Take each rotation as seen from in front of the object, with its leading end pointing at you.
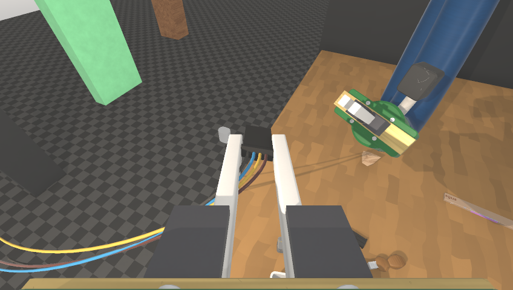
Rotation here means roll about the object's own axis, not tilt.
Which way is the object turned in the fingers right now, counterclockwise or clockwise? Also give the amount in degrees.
9.7° counterclockwise
